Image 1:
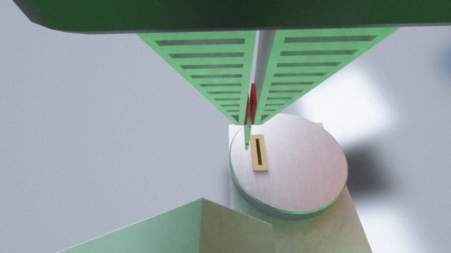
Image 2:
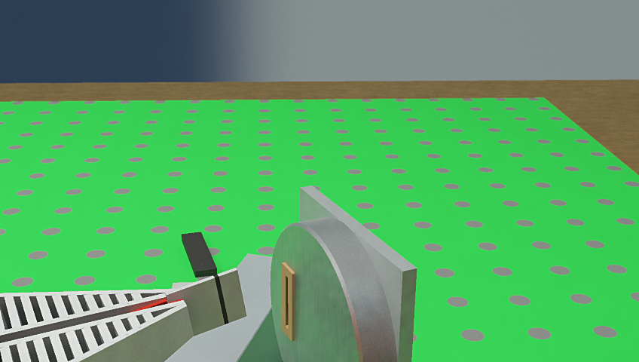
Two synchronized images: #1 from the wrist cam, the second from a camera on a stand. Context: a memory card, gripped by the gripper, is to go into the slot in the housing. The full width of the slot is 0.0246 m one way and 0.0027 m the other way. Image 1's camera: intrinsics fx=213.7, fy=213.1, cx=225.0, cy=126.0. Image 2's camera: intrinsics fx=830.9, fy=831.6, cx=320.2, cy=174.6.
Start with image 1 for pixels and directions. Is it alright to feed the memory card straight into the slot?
No. Swing the memory card's back end 9° away from the viewer, pivoting on its leading end. Shift the memory card 0.0111 m to the right and 0.0015 m toward the viewer. Then slide it straight in.
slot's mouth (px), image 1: (258, 151)
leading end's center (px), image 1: (245, 135)
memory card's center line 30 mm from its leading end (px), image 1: (248, 112)
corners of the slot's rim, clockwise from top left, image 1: (255, 138), (258, 138), (262, 165), (258, 165)
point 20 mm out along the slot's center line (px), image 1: (261, 135)
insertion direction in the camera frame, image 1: [0.03, 0.64, 0.77]
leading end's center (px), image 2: (241, 292)
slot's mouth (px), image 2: (286, 302)
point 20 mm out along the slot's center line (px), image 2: (243, 311)
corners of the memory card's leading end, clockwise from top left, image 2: (235, 267), (237, 269), (246, 316), (245, 314)
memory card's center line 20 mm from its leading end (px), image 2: (198, 308)
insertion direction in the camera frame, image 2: [0.90, -0.14, 0.40]
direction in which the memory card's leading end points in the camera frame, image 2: [0.89, -0.29, 0.35]
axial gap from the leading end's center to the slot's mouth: 0.0168 m
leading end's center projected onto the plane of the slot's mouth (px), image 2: (277, 284)
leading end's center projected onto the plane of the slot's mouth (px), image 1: (244, 148)
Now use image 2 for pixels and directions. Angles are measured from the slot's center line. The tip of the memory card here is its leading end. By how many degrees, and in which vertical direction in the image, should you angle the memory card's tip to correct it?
8° down
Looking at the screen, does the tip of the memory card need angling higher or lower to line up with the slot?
Lower
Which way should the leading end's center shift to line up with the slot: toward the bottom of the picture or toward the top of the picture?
down
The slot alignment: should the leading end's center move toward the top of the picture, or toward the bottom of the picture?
down
